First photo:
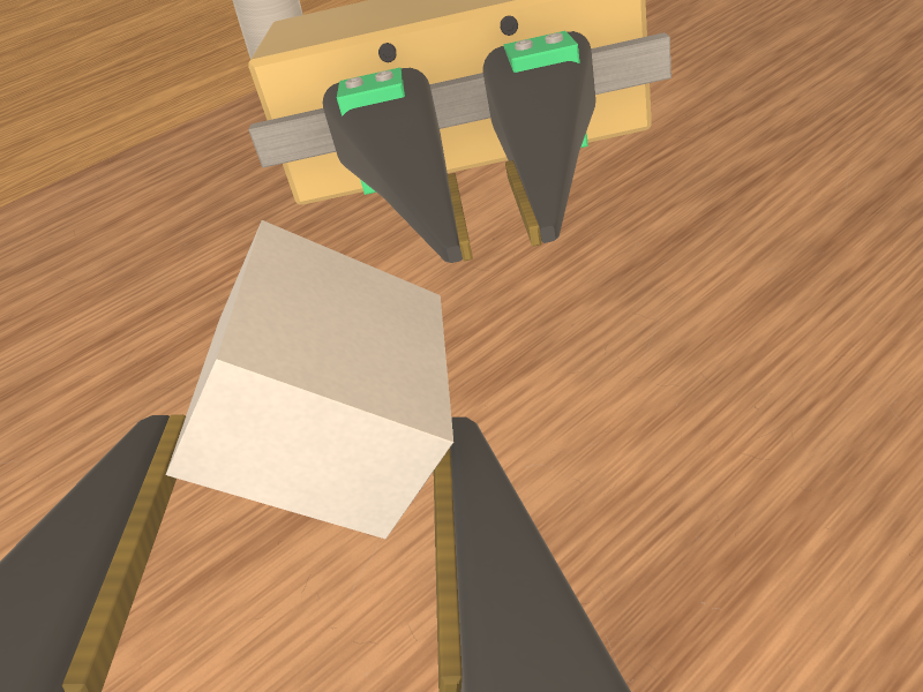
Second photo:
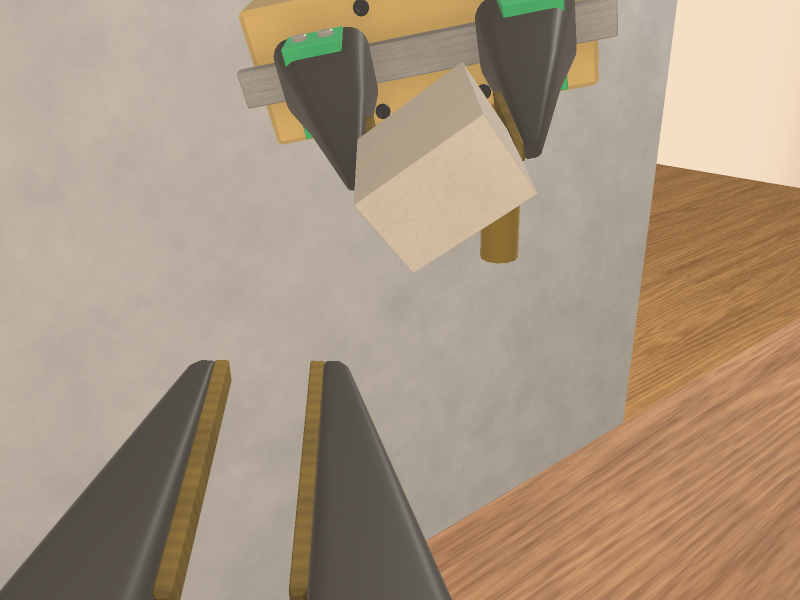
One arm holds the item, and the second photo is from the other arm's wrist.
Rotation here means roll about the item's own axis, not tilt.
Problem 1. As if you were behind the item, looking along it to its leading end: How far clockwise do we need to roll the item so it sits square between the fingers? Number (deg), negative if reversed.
-26
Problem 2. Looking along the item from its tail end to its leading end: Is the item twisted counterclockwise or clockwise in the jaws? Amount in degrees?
Clockwise, 26°
